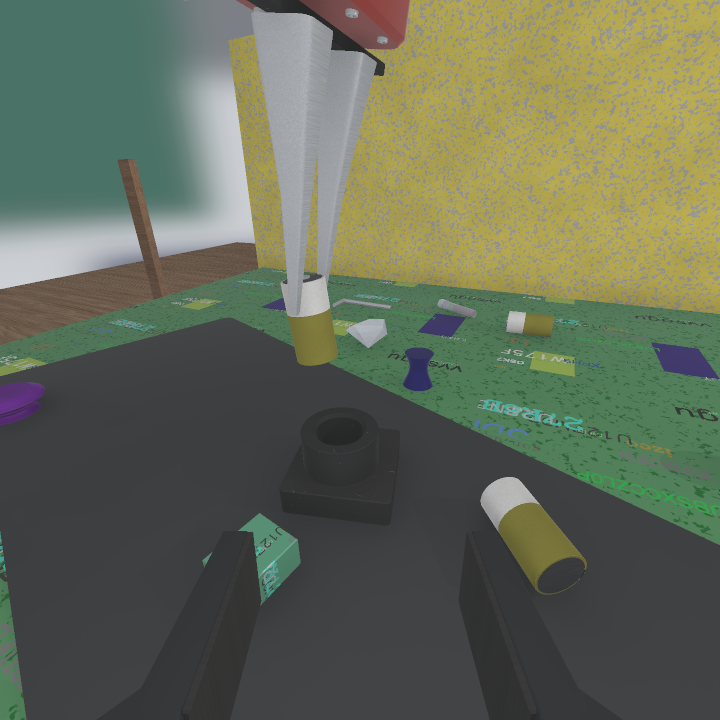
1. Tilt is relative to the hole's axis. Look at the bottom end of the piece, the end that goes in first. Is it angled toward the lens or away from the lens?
toward
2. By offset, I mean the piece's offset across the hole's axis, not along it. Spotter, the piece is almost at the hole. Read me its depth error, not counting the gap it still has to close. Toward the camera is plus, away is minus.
-30.7 mm
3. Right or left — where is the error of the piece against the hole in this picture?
Left
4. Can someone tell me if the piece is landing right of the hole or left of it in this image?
It's landing left of it.
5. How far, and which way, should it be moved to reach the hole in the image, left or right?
10.7 mm right
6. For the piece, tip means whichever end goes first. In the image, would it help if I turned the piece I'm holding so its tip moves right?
No
